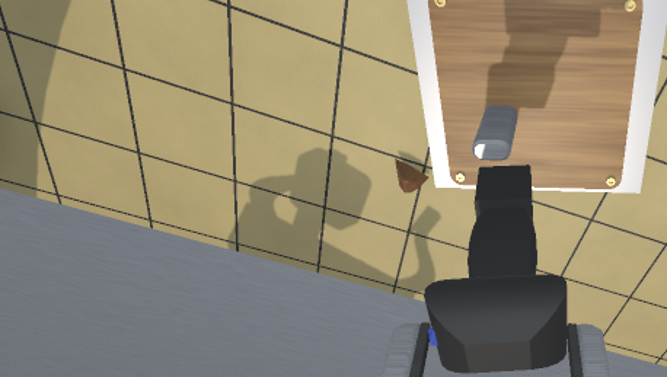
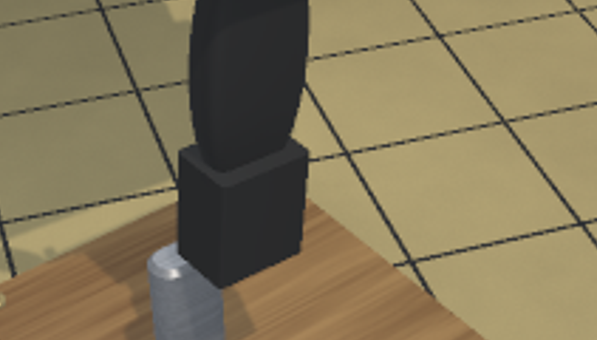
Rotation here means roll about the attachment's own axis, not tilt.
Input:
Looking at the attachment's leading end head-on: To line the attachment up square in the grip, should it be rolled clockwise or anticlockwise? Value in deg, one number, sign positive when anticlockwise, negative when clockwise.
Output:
5

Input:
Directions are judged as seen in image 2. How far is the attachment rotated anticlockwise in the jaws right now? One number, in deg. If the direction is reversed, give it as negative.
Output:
5
